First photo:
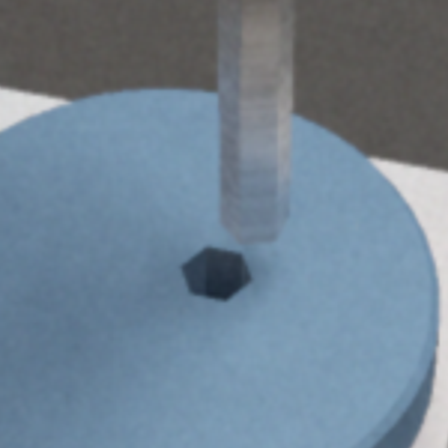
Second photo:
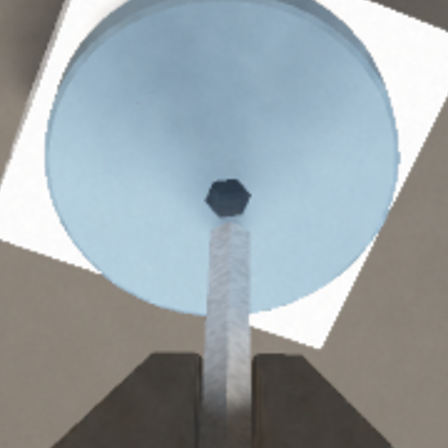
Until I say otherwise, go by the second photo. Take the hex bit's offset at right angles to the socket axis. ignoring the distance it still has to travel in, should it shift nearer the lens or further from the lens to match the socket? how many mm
nearer the lens, 3.5 mm

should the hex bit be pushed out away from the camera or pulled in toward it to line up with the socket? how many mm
pulled in toward the camera, 3.5 mm

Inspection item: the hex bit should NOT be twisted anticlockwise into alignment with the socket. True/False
True

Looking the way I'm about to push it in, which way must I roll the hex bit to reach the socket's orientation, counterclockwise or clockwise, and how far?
Clockwise, 21°.

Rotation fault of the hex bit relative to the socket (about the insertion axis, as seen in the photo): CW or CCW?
CCW
